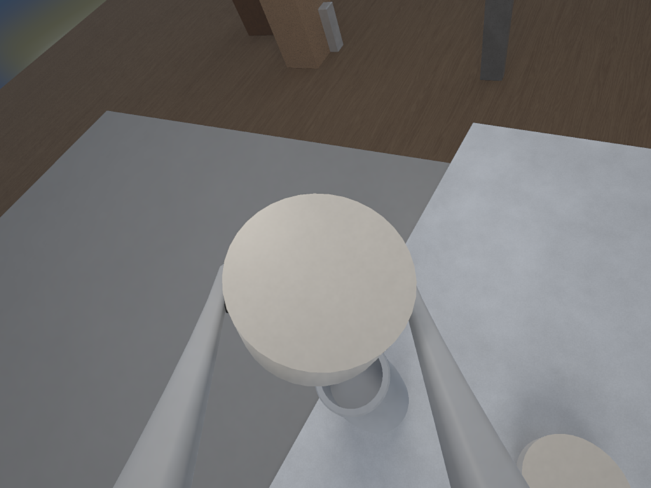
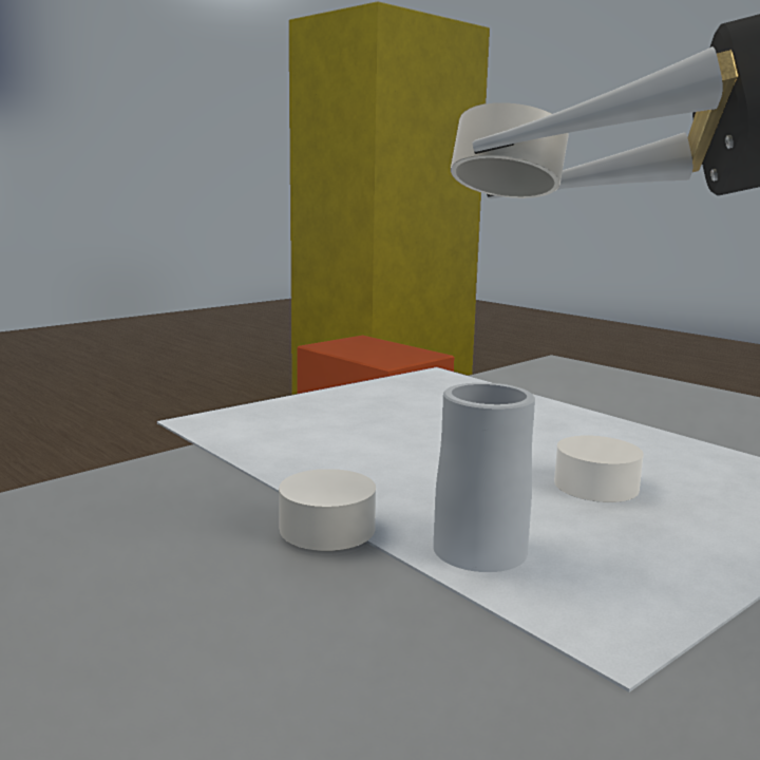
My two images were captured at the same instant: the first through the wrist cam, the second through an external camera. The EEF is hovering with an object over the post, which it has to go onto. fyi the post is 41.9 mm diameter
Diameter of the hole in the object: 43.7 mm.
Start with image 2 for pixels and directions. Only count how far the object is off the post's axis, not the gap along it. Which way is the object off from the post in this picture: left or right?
right
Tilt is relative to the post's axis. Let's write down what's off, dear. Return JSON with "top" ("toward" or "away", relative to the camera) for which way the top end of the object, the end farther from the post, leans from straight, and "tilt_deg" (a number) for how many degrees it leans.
{"top": "away", "tilt_deg": 21}
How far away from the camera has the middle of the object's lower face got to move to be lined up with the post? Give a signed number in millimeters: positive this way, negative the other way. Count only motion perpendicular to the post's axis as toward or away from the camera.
-12.2
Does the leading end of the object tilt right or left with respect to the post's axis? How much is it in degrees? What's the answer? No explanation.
Left, 6 degrees
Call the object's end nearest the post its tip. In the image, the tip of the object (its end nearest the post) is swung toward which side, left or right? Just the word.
left
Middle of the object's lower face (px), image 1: x=316, y=302
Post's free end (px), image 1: x=350, y=373
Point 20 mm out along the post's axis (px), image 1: x=341, y=365
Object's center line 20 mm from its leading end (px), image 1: x=320, y=276
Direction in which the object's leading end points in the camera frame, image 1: [-0.08, 0.49, 0.87]
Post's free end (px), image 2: x=488, y=393
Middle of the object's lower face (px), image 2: x=504, y=178
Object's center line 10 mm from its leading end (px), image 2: x=508, y=156
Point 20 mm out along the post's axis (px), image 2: x=491, y=351
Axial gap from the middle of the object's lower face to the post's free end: 95.6 mm
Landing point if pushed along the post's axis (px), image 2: x=492, y=387
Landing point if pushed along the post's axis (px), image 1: x=373, y=371
